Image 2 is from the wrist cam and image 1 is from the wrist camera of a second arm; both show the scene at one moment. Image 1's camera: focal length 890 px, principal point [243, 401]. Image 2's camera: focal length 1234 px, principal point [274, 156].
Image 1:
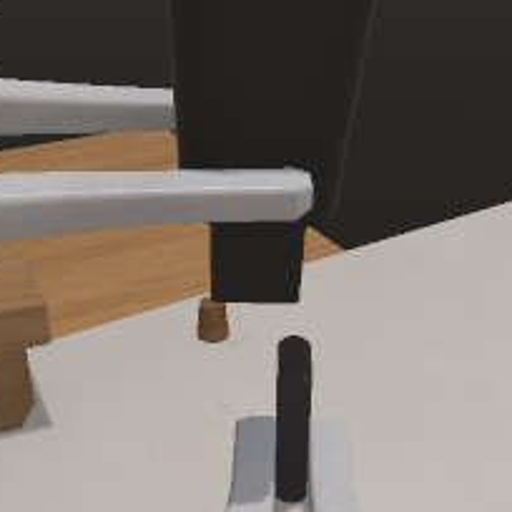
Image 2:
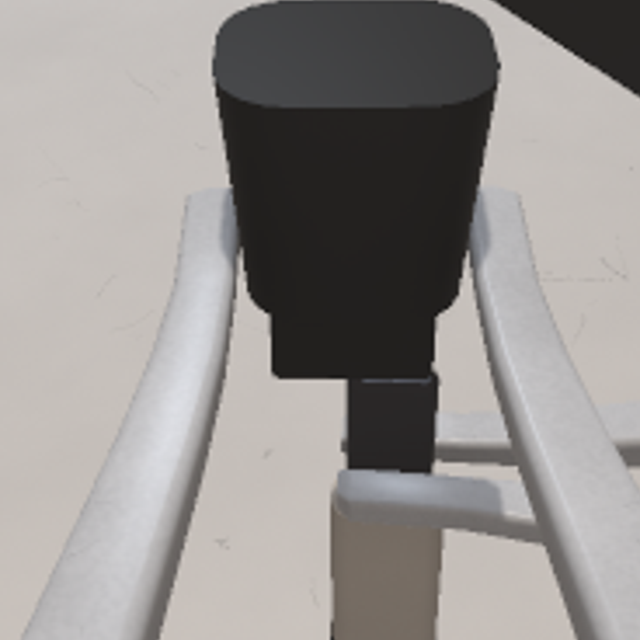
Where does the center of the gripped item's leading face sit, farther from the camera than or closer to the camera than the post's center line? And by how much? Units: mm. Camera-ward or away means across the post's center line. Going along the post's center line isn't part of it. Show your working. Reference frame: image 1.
Image 1: leading end at [251, 271], post at [294, 354]
Image 2: leading end at [351, 346], post at [392, 373]
Let g be the gap along the axis, d the offset away from image 1's camera, and s the offset to the right in image 1
s ≈ -6.8 mm
In image 1 it looks 12.4 mm out along the axis: 0.84 g + 0.54 d + 0.02 s = 12.4
In image 2 it looks -5.5 mm across the axis (right is positive): -1.0 d + 0.01 s = -5.5
Solving: g = 11.4 mm, d = 5.4 mm
Answer: Farther, 5.4 mm
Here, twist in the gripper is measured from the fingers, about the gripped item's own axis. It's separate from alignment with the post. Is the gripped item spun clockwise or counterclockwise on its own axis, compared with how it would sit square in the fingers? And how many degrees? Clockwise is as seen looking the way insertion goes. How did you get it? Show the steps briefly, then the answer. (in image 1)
Across its leading end, its midline runs from [209, 270] to [293, 272]
Square in the fingers, that would run from [209, 270] to [293, 272]
So it's rolled about 0°
Answer: 0°
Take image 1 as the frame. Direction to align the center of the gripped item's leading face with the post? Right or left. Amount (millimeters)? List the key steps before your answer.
Leading end at [251, 271], post at [294, 354]
Gap along the axis ≈ 11.4 mm
Pushed straight on, it lands at [251, 335]
Its miss has a component of 43.1 px left
Scale that way ≈ 6.35 px/mm
Offset = 43.1 / 6.35 = 6.8 mm
Answer: Right, 6.8 mm
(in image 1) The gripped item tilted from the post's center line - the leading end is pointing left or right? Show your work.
Leading end at [251, 271]
30 mm back along its center line: [262, 68]
If it were straight, that would be at [251, 67]
The difference has a component of 11.1 px right
At about 7.51 px/mm, that's 11.1 / 7.51 = 1.5 mm
Its back end leans asin(1.5 / 30) = 3° that way, so its leading end points left
Answer: Left
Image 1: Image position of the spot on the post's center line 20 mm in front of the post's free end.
[298, 234]
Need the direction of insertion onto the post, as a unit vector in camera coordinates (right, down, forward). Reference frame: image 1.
[0.01, 0.81, 0.58]
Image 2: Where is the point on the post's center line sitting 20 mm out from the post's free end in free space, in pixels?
[396, 263]
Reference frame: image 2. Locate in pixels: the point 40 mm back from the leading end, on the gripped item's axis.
[354, 76]
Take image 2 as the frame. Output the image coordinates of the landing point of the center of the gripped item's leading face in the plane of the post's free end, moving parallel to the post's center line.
[350, 407]
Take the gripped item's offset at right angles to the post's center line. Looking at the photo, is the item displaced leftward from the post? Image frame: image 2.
Yes
